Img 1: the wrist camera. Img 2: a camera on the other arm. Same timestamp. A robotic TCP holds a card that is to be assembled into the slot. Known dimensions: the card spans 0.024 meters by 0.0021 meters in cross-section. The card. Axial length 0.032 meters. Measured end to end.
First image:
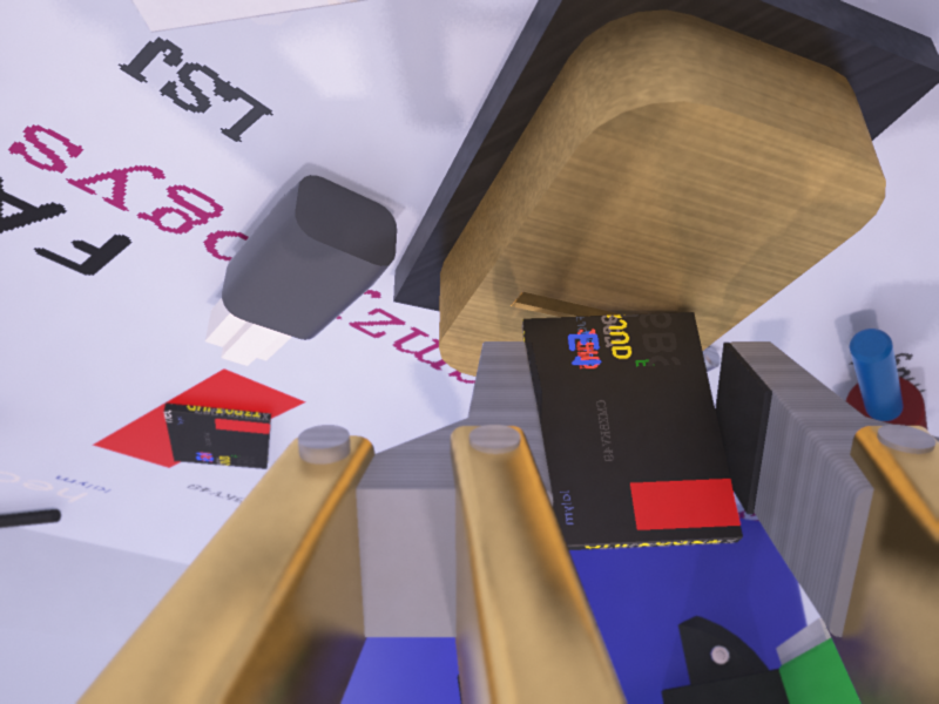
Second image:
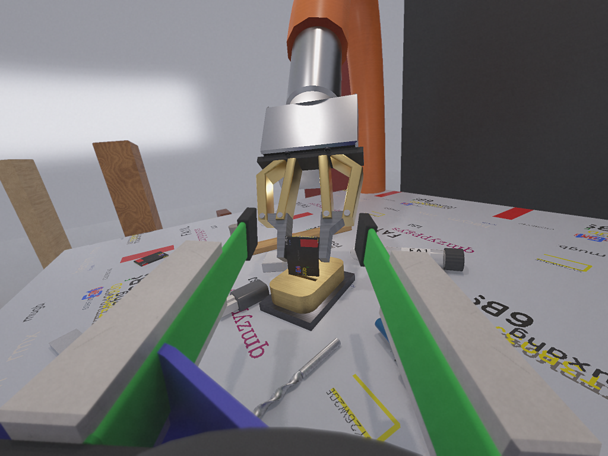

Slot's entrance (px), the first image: (599, 317)
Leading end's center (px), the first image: (607, 318)
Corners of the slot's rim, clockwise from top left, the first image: (524, 294), (679, 329), (667, 338), (515, 305)
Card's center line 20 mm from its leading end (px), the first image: (627, 451)
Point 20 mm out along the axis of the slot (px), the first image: (612, 448)
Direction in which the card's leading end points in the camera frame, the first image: [-0.05, -0.87, 0.49]
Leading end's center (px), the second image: (303, 275)
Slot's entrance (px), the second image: (302, 276)
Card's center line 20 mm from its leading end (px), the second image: (302, 251)
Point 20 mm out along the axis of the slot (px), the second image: (299, 252)
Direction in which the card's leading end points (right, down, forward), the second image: [0.06, 0.94, 0.35]
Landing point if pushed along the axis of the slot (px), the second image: (304, 275)
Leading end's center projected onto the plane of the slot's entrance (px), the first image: (606, 314)
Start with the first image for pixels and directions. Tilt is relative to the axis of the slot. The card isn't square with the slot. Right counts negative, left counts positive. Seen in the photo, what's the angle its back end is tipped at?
-2°
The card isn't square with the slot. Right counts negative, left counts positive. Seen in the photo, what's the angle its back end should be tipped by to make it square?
2°
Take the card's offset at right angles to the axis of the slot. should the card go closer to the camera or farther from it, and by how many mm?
farther from the camera, 1 mm
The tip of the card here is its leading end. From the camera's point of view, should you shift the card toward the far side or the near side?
The far side
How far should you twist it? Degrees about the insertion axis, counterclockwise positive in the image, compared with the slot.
-21
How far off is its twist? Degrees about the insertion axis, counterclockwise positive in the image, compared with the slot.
+21
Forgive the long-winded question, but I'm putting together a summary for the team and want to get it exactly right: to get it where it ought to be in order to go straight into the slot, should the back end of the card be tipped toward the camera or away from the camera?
Toward
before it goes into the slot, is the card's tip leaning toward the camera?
yes
